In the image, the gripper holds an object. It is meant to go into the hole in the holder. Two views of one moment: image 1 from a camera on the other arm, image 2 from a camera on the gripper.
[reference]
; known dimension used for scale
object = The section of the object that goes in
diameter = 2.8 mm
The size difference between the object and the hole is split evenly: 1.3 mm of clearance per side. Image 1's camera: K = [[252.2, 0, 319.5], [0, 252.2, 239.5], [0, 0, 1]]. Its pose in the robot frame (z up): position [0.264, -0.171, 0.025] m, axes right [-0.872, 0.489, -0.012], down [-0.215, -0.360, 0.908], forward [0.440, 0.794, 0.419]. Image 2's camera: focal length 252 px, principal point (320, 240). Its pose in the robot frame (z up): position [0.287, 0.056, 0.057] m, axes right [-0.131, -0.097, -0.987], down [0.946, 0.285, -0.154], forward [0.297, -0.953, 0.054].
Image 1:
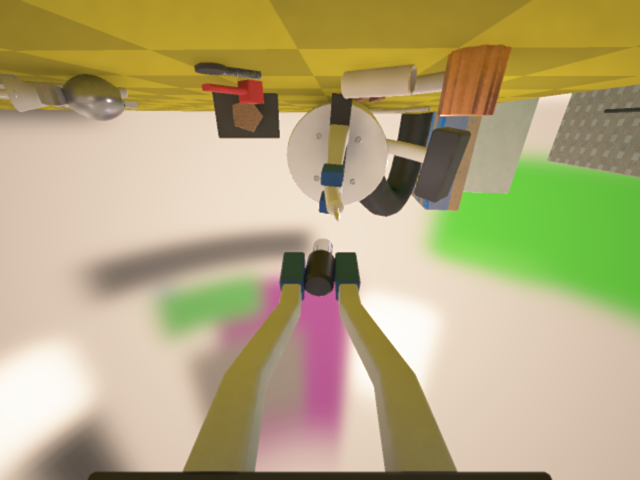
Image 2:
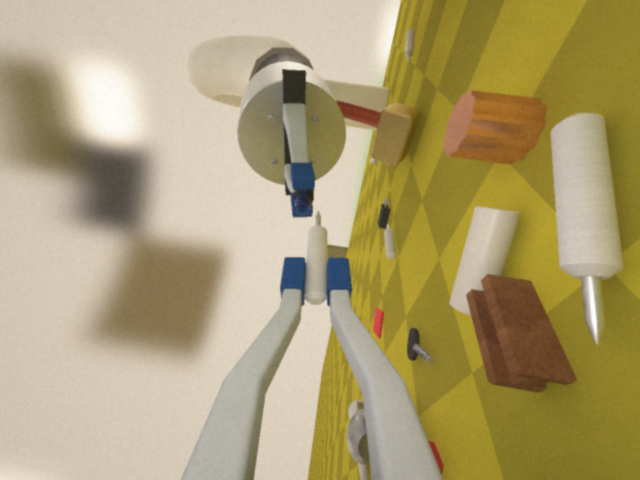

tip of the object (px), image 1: (338, 221)
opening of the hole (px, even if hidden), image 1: (323, 246)
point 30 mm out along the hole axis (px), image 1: (327, 216)
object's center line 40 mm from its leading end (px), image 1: (331, 189)
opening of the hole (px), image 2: (302, 209)
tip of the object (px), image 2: (318, 210)
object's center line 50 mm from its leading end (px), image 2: (315, 301)
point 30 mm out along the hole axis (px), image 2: (299, 247)
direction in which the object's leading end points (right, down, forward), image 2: [0.02, -0.75, 0.66]
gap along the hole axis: 9.2 mm
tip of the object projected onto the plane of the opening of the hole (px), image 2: (318, 200)
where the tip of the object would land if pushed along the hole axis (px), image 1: (337, 231)
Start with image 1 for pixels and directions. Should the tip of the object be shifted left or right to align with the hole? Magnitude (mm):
left, 5.8 mm
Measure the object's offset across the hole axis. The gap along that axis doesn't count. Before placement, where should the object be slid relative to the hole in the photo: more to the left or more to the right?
It should be slid more to the left.
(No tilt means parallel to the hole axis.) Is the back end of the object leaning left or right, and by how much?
Left, 7°
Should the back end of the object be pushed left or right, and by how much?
Right, 7°
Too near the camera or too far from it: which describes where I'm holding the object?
Too near the camera.
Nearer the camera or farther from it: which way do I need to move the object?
Farther from it.
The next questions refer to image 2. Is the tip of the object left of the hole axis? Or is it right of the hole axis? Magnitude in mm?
right, 8.3 mm
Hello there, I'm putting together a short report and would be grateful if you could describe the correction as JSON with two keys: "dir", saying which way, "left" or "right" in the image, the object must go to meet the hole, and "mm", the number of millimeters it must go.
{"dir": "left", "mm": 8.3}
